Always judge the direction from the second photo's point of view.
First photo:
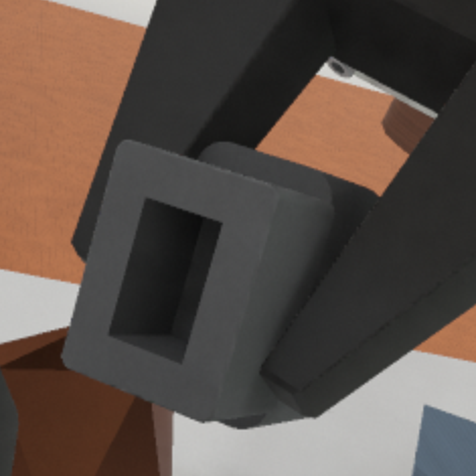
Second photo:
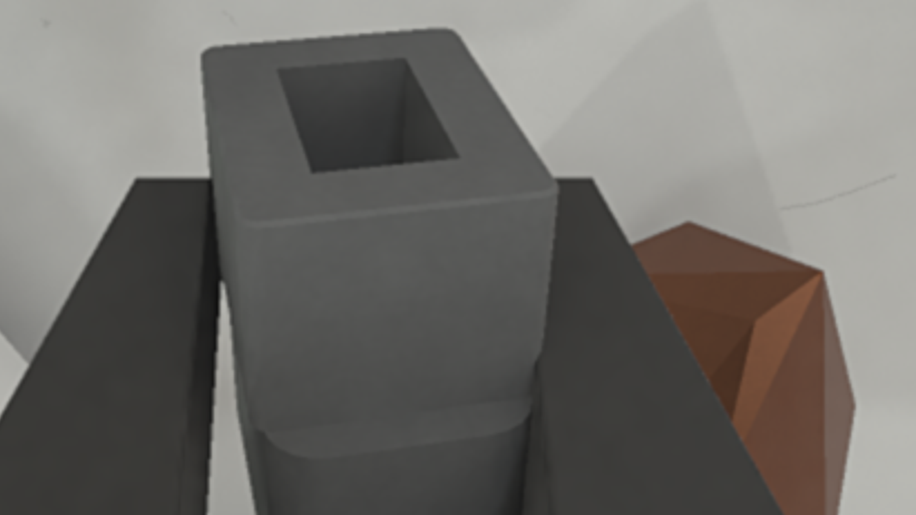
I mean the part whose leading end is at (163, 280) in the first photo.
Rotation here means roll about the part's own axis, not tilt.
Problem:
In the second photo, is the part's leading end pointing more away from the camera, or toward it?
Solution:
Toward
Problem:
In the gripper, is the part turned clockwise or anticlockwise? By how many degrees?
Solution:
Anticlockwise, 12 degrees
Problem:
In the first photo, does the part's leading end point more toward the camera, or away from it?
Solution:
Toward
